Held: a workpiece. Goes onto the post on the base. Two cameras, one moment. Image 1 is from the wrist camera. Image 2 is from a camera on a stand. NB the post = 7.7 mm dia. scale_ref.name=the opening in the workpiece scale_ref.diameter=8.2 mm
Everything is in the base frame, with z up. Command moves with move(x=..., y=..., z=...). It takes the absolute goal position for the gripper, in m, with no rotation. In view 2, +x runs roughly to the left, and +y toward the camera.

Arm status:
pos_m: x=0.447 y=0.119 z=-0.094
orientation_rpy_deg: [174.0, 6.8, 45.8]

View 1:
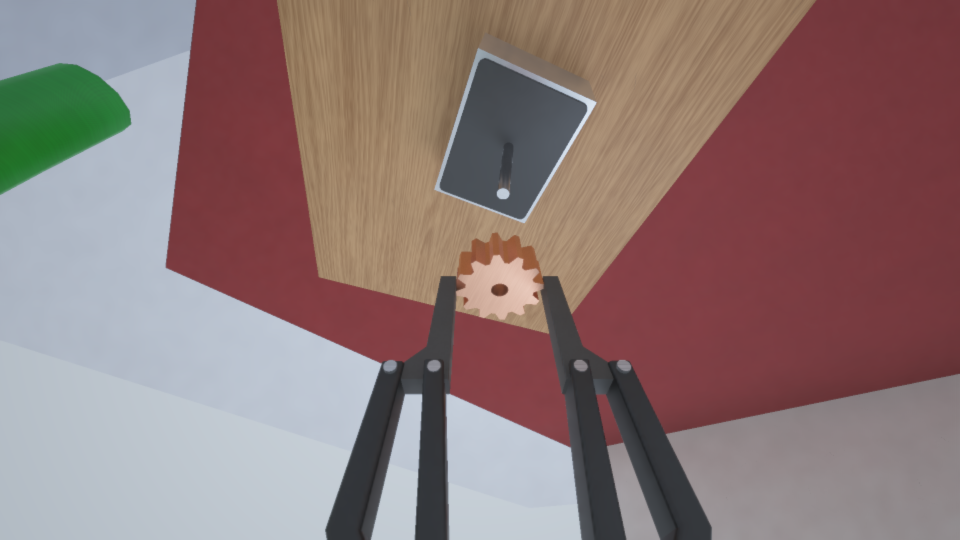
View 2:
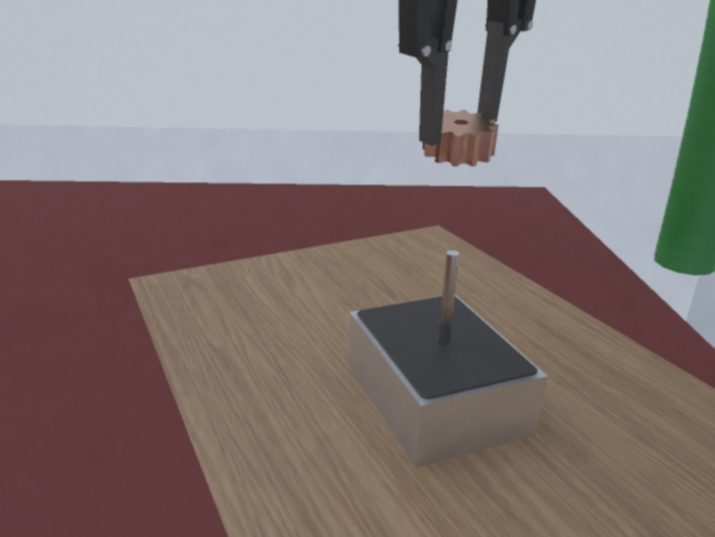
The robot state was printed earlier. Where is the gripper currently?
x=0.447 y=0.119 z=-0.094
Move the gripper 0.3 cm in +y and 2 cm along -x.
move(x=0.427, y=0.122, z=-0.094)
